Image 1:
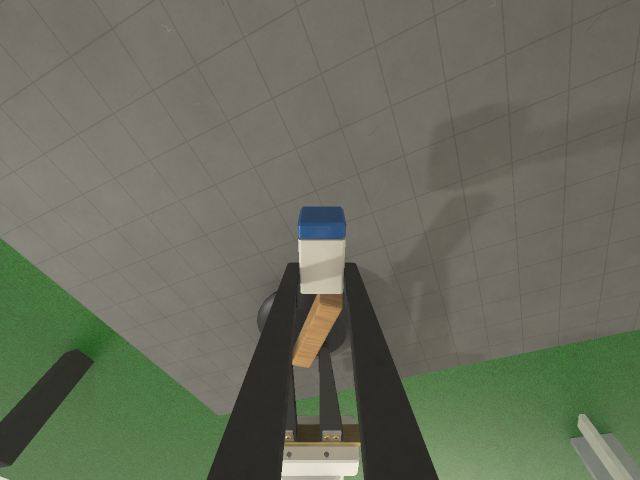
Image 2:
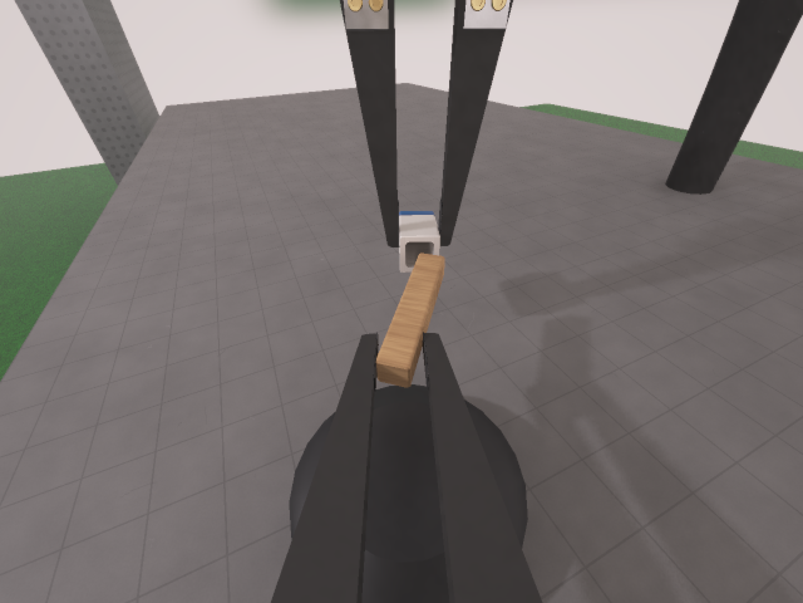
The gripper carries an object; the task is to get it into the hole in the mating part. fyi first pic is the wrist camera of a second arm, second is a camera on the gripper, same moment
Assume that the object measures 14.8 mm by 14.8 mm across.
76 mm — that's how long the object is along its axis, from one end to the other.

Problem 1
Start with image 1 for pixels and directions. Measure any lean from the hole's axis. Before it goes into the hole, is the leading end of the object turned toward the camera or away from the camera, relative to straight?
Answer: toward
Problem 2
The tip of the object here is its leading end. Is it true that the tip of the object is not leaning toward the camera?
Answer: No
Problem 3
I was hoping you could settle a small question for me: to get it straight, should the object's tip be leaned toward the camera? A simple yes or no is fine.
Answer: No
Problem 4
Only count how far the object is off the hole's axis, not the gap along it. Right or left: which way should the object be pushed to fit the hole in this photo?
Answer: It should be pushed to the left.
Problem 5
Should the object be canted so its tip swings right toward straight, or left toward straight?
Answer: Left
